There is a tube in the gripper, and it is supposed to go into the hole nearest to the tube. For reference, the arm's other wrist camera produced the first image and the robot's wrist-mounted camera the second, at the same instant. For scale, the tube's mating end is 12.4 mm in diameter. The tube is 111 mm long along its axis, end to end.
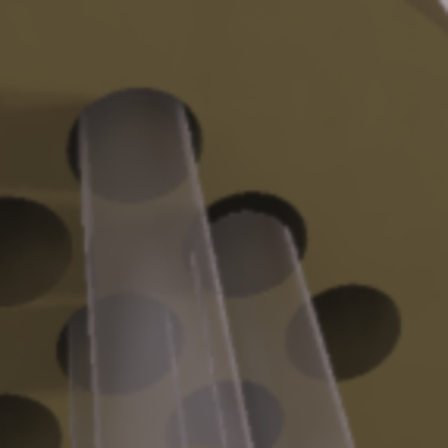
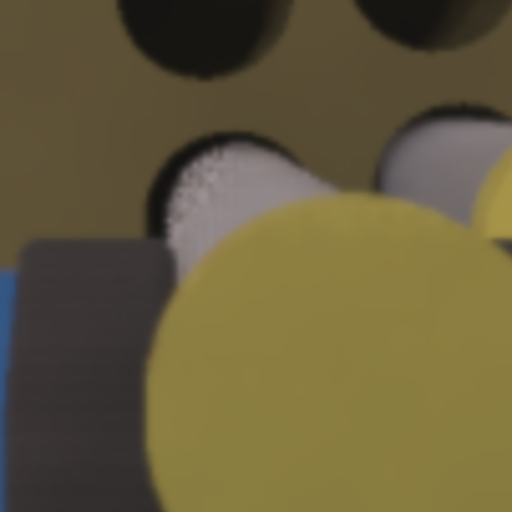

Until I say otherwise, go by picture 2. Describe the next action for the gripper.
It's lined up and straight, so guide it straight in.
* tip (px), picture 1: (241, 250)
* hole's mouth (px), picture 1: (245, 245)
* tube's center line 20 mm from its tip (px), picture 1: (267, 360)
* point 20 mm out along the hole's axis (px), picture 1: (271, 354)
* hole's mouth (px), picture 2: (232, 219)
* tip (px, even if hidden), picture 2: (241, 216)
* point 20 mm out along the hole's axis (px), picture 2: (241, 236)
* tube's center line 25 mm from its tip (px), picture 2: (253, 237)
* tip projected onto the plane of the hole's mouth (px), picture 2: (240, 216)
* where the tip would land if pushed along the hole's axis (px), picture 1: (241, 250)

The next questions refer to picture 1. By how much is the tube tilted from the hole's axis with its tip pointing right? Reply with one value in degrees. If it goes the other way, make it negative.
-0.1
